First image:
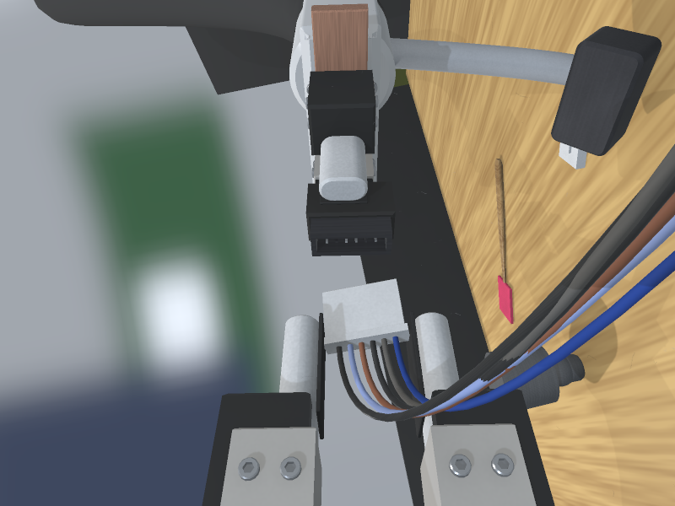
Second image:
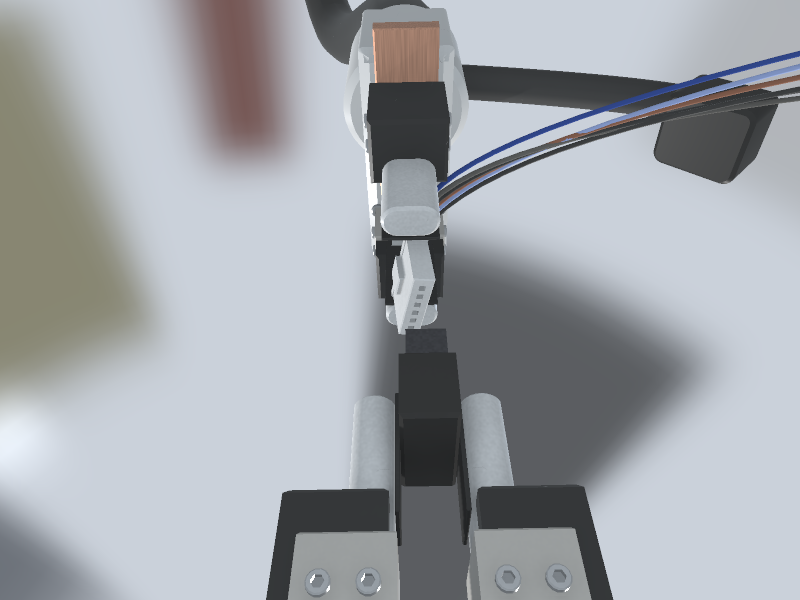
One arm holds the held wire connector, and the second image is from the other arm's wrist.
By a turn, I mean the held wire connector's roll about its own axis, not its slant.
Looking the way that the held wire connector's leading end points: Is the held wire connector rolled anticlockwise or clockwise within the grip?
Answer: anticlockwise
